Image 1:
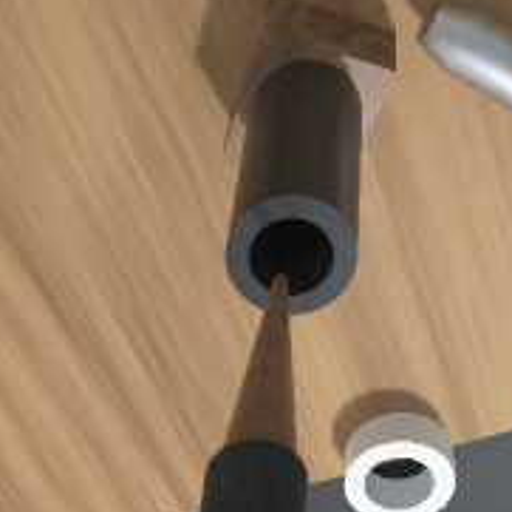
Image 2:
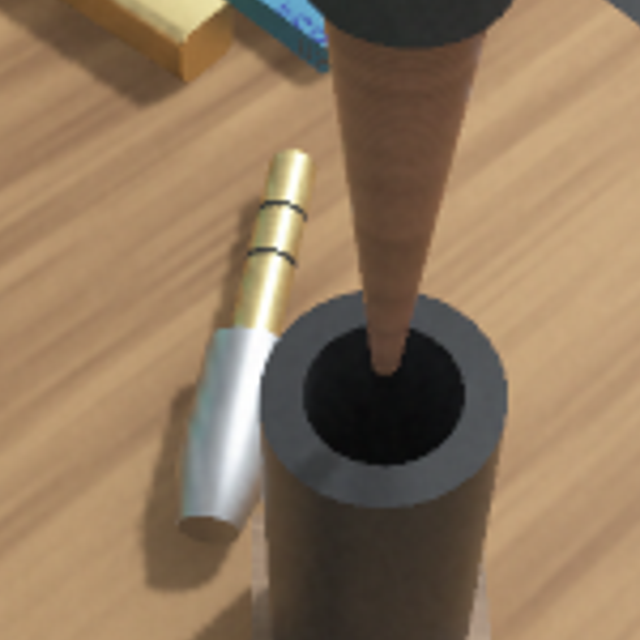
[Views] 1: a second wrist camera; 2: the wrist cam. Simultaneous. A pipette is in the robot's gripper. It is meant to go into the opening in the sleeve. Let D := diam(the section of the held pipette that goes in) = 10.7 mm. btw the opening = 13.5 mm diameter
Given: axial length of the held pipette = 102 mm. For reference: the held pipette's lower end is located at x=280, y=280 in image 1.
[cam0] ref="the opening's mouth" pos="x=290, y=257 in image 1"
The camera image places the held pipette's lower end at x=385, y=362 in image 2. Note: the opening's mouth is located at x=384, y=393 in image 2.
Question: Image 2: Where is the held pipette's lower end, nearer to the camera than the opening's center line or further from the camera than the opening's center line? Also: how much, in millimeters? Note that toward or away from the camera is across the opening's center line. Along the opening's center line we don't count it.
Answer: Nearer, 1.3 mm
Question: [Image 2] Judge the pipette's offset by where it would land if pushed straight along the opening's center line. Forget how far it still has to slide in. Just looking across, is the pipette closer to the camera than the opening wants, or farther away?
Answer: closer
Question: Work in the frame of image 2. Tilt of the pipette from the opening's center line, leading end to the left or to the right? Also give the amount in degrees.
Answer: 0 degrees
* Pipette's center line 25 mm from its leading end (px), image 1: x=268, y=380
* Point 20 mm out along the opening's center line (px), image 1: x=283, y=332
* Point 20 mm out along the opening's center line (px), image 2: x=392, y=257
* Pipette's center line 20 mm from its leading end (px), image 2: x=394, y=216
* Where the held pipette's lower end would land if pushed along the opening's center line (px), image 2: x=383, y=407
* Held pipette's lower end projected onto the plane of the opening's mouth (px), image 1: x=283, y=254
